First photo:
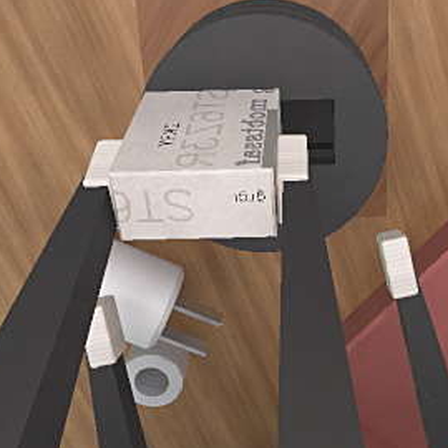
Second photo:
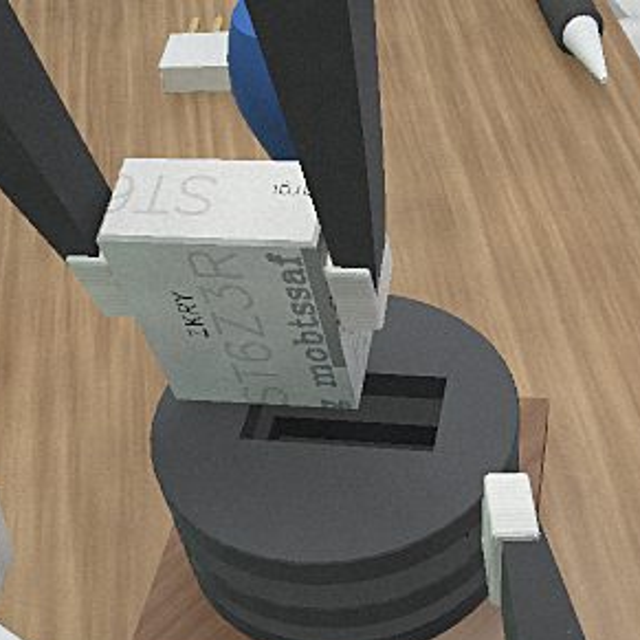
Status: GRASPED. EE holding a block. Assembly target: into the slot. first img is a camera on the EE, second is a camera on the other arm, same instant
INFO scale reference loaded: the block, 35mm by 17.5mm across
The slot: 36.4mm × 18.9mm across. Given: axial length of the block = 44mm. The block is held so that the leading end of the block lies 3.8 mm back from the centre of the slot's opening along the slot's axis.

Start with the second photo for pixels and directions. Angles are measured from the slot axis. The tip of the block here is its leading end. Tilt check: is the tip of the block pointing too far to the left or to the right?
right
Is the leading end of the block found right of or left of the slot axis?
Left
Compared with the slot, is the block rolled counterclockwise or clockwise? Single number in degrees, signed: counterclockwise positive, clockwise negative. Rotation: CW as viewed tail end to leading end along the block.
0
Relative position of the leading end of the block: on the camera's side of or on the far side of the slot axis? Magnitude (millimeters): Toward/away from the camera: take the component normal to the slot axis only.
10.0 mm to the far side
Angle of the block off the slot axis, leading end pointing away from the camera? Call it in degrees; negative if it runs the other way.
9
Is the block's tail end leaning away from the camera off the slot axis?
No
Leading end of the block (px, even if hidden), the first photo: (215, 119)
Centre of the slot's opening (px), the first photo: (269, 134)
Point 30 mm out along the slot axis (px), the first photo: (264, 171)
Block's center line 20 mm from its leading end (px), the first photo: (206, 155)
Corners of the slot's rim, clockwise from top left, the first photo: (200, 102), (334, 98), (335, 164), (205, 168)
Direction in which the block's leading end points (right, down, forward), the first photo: [-0.01, -0.50, 0.87]
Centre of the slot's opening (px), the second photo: (344, 407)
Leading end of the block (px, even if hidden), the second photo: (275, 367)
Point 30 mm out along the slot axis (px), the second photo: (323, 281)
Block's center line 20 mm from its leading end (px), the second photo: (251, 298)
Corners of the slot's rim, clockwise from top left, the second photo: (262, 366), (447, 377), (433, 451), (238, 438)
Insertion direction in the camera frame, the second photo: [0.07, 0.60, 0.80]
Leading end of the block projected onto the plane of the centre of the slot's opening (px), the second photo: (279, 382)
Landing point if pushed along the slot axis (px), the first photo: (216, 115)
